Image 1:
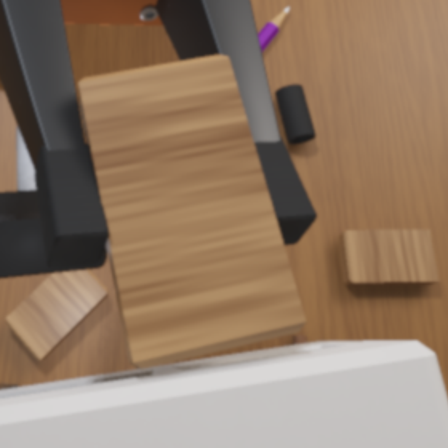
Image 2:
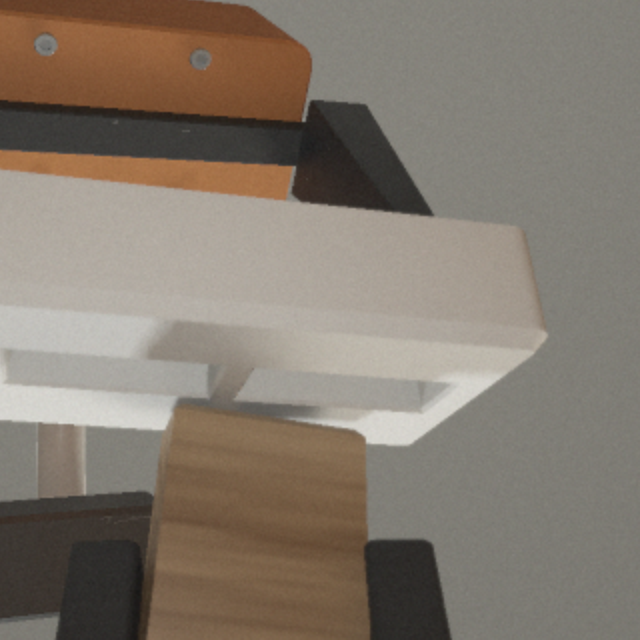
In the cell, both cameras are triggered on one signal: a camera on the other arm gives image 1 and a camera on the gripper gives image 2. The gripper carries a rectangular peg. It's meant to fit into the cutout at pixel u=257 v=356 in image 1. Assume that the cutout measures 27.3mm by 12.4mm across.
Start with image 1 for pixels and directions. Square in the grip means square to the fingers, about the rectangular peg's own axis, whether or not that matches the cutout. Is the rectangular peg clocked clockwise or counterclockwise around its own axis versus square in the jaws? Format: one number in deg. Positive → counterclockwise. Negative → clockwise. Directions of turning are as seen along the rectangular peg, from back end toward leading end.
-13
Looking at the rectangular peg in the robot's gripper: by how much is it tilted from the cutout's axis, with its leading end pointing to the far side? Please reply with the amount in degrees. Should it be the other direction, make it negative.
-1
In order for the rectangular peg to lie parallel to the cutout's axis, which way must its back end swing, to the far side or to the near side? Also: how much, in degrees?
Near side, 1 deg
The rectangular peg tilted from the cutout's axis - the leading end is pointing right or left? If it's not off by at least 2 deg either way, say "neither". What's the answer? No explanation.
Right
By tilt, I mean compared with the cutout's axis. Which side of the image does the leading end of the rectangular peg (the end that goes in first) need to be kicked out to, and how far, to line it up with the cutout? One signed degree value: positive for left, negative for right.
5°
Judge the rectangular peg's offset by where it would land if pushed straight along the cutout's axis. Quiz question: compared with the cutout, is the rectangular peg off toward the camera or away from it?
Toward it
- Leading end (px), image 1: (216, 351)
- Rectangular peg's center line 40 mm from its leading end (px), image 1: (159, 116)
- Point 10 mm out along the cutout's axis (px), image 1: (246, 296)
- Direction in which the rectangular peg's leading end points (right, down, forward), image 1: [0.21, 0.90, -0.37]
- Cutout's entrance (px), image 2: (344, 392)
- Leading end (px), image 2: (261, 427)
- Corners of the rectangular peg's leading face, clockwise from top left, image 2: (183, 403), (354, 429), (333, 449), (172, 425)
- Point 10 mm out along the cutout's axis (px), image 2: (349, 468)
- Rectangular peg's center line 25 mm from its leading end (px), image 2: (250, 627)
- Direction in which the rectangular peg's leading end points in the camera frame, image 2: [0.07, -0.79, 0.61]
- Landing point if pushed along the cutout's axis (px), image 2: (261, 411)
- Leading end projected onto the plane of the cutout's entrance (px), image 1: (219, 366)
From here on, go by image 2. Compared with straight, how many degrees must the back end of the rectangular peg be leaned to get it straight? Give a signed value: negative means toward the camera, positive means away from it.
+3°
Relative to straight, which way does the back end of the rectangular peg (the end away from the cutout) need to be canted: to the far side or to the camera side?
Far side
